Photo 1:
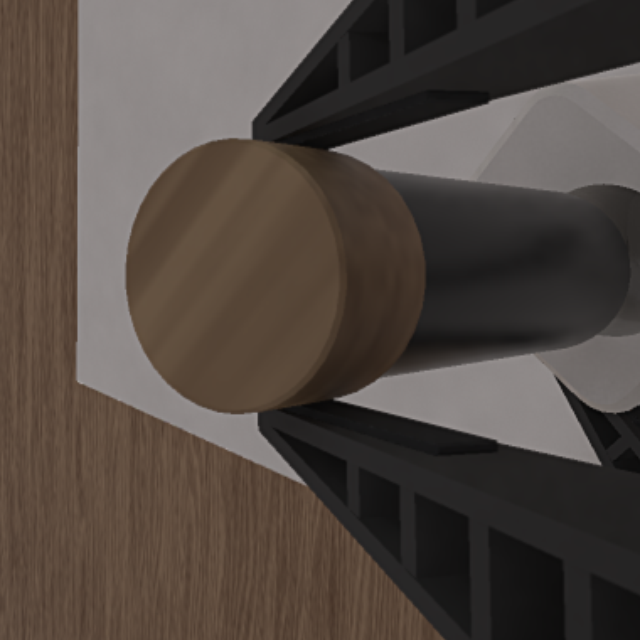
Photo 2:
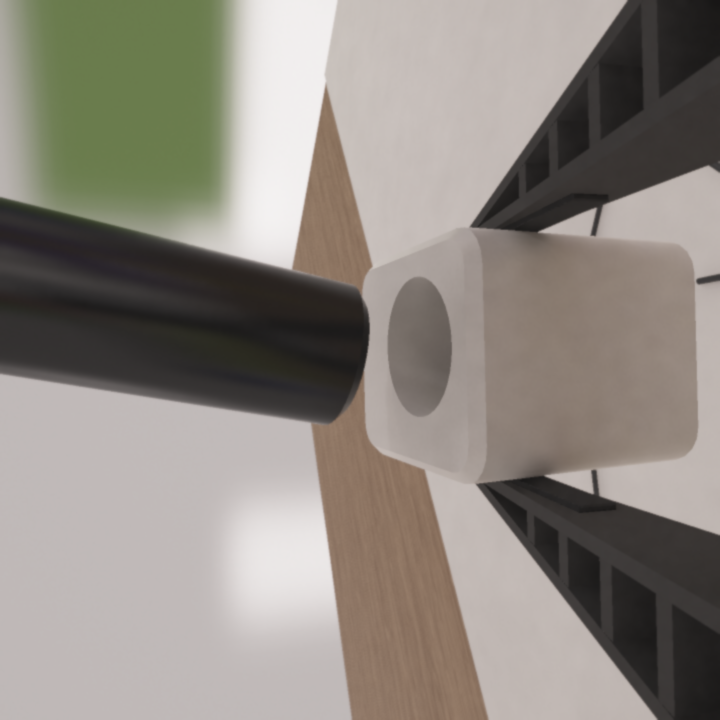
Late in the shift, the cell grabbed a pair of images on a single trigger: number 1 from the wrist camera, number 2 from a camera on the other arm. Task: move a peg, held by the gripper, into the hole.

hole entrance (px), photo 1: (604, 260)
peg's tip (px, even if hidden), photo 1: (547, 270)
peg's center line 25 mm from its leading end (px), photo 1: (482, 271)
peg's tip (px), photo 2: (345, 356)
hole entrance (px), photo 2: (416, 347)
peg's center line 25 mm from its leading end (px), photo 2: (213, 329)
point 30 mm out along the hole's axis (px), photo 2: (263, 349)
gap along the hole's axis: 13.8 mm
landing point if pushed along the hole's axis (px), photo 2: (410, 354)
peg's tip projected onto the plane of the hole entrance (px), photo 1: (587, 257)
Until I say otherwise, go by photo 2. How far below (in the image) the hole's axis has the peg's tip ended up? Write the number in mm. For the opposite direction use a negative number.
+1.5
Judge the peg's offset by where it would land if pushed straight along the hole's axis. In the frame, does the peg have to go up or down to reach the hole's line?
It has to go up in the frame.
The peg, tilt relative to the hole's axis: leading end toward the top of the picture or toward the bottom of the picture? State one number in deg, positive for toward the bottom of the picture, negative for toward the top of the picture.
+12
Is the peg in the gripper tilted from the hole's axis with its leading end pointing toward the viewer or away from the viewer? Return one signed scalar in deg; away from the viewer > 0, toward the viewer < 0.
-1
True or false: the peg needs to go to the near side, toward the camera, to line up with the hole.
True
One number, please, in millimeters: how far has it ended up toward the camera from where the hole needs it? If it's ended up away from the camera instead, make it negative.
-2.5 mm
